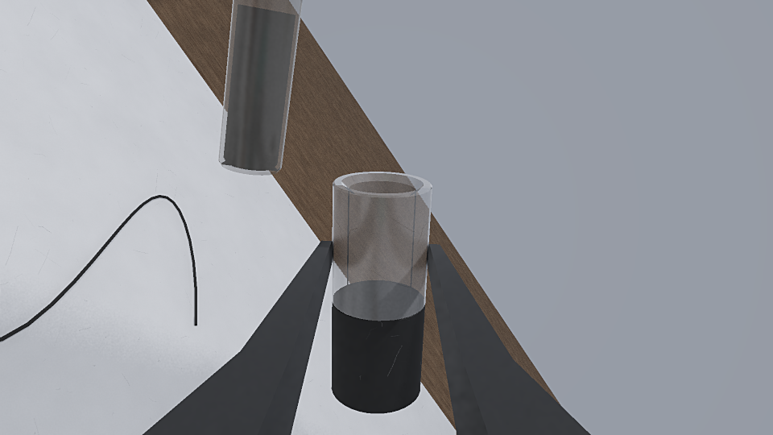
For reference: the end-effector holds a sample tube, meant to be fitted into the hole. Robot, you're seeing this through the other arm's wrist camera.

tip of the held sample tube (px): (249, 167)
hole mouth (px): (382, 182)
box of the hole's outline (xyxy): [348, 174, 416, 191]
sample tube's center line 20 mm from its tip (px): (259, 79)
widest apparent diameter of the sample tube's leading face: 57 px
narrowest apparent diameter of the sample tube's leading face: 14 px
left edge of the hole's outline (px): (348, 182)
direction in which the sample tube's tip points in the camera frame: [-0.18, 0.94, 0.30]
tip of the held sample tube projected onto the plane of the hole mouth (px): (250, 174)
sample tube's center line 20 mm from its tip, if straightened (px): (246, 78)
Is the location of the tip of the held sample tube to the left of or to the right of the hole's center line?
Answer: left
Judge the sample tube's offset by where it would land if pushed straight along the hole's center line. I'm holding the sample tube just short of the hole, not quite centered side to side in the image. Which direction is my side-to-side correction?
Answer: Rightward.
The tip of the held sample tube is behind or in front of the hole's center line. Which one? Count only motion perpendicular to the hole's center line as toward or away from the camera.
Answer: behind
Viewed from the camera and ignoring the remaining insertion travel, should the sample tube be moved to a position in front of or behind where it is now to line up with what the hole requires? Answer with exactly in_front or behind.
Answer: in_front
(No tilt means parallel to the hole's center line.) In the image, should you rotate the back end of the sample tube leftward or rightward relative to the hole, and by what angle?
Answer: Leftward, 8°
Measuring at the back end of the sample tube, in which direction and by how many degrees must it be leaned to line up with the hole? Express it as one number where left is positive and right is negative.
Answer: +8°
